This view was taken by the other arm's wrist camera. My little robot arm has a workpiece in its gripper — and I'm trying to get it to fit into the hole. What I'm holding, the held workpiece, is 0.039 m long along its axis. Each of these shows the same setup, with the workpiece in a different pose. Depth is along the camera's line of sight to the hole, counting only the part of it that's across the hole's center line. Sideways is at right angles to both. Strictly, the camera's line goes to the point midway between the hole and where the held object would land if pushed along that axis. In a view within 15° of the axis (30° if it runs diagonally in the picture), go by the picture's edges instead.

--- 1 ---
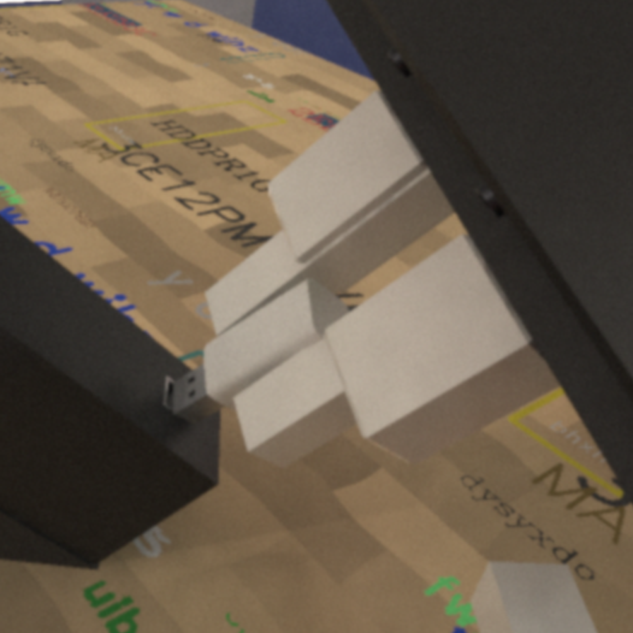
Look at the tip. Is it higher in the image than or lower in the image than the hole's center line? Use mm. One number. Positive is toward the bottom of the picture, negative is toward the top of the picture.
1.2
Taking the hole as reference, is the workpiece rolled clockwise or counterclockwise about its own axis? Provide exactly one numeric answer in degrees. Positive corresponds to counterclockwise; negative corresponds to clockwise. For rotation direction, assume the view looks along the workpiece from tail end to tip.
14
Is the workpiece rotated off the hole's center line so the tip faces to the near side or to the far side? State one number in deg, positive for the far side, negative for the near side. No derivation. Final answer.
8
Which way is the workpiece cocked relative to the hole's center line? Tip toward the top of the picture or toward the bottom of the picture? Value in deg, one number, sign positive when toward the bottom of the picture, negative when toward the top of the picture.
-5
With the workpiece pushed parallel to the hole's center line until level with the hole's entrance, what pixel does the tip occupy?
(183, 406)

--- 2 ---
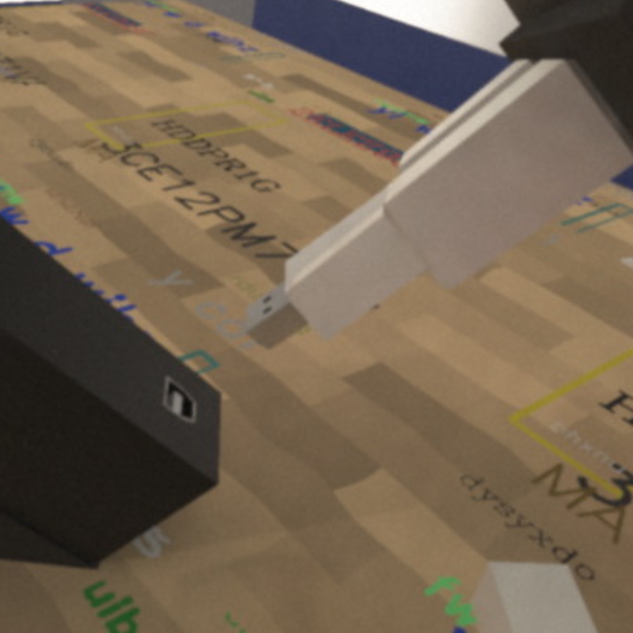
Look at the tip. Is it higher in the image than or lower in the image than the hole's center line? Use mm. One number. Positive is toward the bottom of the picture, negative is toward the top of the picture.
-1.8
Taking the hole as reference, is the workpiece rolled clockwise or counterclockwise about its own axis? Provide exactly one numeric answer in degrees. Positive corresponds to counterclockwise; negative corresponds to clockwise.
2
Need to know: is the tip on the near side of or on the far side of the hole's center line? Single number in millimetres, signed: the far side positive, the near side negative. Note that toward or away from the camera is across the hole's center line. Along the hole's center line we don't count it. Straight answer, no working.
3.8
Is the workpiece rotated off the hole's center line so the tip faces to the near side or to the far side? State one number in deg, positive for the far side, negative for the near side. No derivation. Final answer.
1
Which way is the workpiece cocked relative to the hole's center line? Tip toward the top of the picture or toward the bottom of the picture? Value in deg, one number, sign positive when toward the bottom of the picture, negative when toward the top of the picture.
-3
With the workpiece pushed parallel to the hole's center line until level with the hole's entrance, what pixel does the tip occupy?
(181, 389)

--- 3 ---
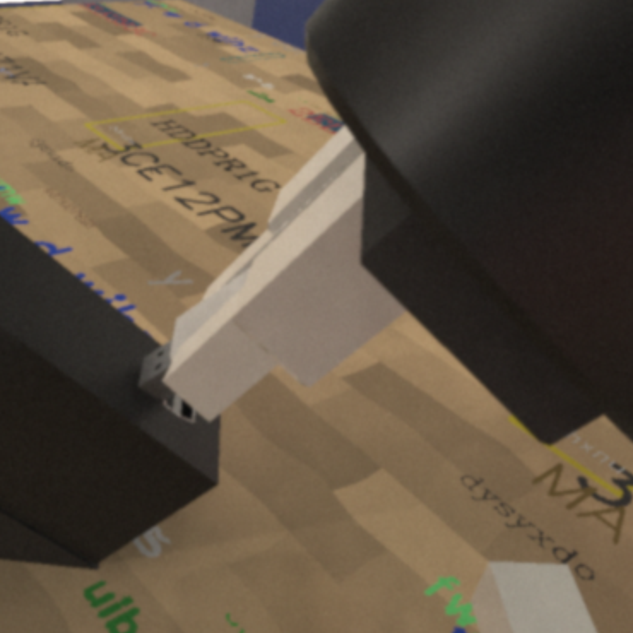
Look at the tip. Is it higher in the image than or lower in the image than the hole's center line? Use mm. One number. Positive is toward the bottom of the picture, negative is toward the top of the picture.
-6.8
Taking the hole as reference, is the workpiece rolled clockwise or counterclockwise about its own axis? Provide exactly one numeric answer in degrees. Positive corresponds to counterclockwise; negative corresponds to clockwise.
5
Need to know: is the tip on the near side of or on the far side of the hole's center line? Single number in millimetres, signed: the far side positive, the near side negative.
-4.9
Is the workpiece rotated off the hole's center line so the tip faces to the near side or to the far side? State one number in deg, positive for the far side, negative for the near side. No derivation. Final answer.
7
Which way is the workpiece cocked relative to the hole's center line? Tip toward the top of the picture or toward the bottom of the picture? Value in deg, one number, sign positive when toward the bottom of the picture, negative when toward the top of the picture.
-6
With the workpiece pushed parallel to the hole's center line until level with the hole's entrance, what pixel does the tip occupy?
(151, 383)

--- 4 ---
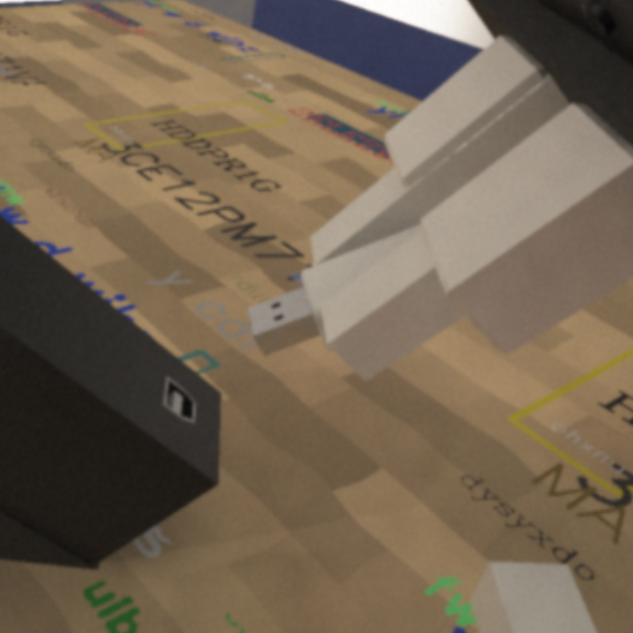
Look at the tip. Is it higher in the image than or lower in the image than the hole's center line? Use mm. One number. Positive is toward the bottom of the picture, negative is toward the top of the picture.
-1.4
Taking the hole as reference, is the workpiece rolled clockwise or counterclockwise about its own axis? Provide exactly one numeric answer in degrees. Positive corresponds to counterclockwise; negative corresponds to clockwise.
11
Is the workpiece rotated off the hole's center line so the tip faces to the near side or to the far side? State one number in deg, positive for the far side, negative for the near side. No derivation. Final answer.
-14
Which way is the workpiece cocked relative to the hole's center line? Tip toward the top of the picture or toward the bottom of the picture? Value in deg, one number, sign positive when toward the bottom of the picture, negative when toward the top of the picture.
-17
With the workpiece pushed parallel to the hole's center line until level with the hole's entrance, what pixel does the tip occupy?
(176, 396)

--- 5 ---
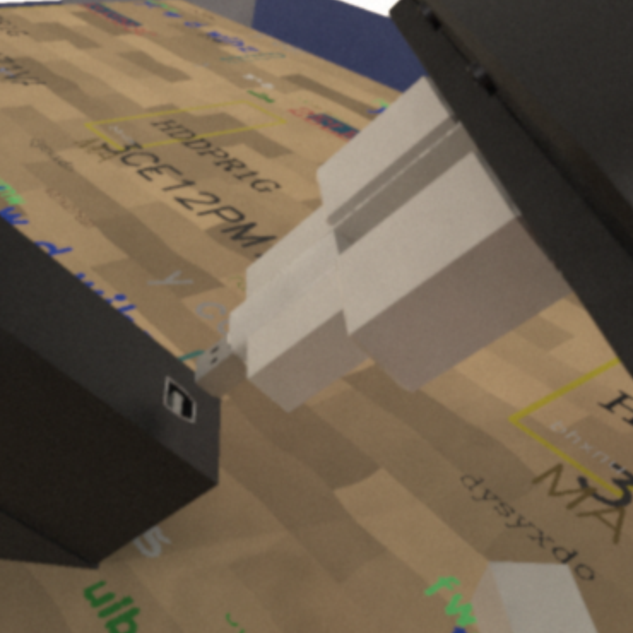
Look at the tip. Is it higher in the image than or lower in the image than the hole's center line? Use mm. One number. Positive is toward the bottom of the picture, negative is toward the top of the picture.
0.0
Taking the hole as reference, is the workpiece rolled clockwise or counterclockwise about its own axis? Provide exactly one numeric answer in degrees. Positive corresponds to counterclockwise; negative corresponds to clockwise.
0
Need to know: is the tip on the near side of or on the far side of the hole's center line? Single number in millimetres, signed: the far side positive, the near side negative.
0.0
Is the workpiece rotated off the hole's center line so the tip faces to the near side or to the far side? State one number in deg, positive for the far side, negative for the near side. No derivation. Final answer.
0
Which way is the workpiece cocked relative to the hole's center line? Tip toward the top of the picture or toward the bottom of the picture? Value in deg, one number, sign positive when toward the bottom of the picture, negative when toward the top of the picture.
0
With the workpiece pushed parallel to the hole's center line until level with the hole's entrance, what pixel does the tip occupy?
(180, 401)

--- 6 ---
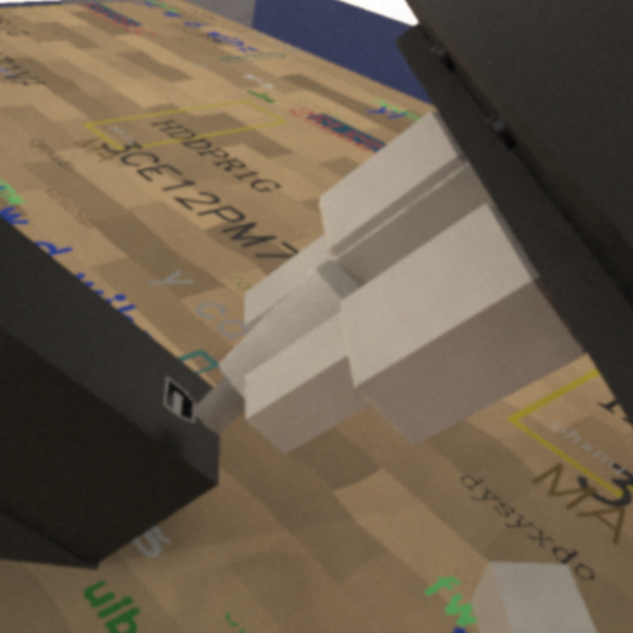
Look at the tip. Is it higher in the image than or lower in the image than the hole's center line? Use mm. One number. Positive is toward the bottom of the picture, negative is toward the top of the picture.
6.5
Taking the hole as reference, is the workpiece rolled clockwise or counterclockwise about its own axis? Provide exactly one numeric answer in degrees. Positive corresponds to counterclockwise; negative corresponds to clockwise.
-29
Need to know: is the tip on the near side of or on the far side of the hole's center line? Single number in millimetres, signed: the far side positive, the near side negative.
-3.6
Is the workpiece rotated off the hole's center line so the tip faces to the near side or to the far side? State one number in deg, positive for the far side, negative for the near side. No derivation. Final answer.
1
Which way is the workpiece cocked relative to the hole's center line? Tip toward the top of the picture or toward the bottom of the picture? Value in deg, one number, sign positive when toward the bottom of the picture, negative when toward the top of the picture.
6
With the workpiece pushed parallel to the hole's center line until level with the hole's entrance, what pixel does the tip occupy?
(191, 431)

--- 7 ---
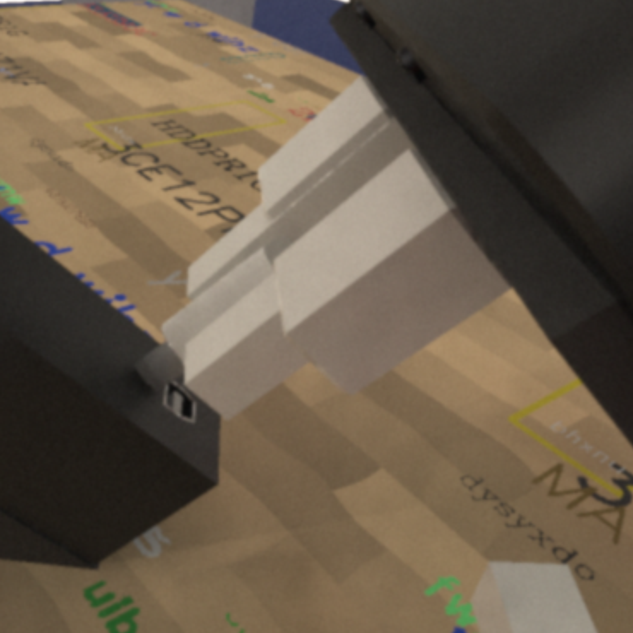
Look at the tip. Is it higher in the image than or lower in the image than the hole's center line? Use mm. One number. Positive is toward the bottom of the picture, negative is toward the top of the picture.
-8.4
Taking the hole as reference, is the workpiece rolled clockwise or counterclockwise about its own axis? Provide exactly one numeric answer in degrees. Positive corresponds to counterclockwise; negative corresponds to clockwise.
-25
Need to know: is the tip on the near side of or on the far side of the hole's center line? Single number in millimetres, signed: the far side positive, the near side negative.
-4.2
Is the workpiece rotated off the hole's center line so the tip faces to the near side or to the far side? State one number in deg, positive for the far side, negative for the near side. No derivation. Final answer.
7
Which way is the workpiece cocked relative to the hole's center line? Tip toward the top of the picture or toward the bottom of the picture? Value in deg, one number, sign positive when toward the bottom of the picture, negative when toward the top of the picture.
-3
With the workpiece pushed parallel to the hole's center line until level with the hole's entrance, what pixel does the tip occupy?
(147, 376)

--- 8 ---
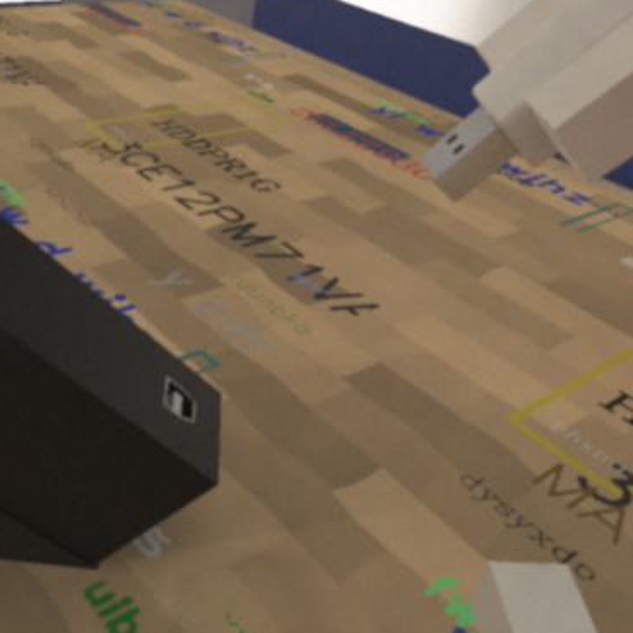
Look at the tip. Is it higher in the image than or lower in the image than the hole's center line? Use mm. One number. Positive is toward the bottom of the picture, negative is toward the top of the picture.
-2.9
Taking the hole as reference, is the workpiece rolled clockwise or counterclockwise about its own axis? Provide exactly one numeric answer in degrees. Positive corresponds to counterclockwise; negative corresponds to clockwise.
7
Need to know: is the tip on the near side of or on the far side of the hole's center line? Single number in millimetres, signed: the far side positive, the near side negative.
1.3
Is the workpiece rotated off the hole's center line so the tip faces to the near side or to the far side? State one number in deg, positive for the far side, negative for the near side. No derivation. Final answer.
1
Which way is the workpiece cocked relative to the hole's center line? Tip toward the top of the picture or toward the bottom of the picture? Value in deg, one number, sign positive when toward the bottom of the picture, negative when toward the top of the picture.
1
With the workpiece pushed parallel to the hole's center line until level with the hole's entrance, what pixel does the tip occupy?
(174, 389)
